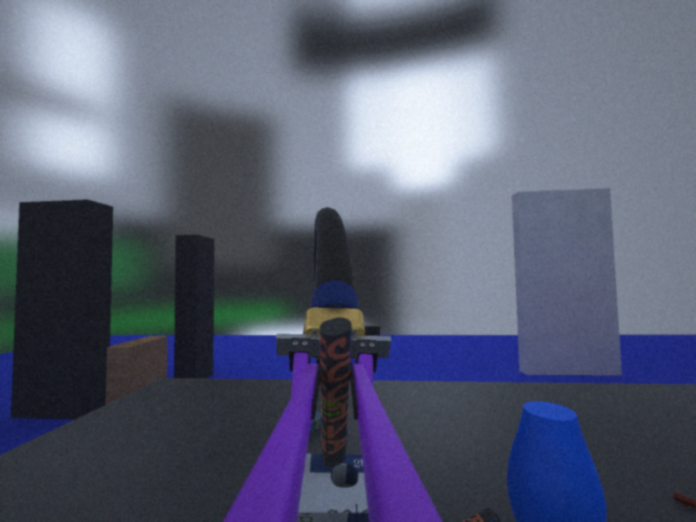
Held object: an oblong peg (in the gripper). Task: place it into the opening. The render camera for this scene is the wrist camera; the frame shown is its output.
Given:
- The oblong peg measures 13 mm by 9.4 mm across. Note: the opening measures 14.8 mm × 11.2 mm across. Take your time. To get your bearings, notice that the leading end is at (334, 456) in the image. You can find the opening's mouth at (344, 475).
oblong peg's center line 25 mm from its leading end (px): (334, 427)
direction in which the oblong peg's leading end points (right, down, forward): [-0.03, 0.87, 0.49]
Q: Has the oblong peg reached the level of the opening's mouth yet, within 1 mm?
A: no
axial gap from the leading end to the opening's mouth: 7.5 mm
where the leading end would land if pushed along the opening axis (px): (333, 464)
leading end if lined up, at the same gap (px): (345, 466)
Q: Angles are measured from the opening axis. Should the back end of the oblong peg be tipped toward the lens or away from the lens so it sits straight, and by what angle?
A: Away from the lens, 3°
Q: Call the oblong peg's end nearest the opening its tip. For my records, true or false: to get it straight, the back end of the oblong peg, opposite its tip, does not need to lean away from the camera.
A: False
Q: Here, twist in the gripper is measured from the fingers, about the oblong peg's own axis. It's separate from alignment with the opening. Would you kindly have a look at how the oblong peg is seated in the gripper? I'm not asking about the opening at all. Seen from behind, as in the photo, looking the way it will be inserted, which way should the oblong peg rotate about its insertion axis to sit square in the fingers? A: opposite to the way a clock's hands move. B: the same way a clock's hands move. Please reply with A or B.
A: B
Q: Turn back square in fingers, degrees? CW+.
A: +26°
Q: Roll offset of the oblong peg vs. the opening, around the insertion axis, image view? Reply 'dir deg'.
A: ccw 26
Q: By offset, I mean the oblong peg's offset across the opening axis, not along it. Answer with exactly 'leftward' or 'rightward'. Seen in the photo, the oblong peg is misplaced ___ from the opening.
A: leftward
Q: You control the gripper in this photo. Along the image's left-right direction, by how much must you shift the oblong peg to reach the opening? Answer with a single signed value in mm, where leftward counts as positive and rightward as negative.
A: -6.3 mm
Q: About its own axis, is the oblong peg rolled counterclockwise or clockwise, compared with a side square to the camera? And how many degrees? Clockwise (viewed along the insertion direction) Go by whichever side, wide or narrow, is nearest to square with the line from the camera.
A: 26° counterclockwise
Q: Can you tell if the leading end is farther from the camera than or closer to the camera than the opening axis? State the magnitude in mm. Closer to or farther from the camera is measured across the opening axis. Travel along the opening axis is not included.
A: 4.9 mm farther
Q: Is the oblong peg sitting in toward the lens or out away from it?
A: out
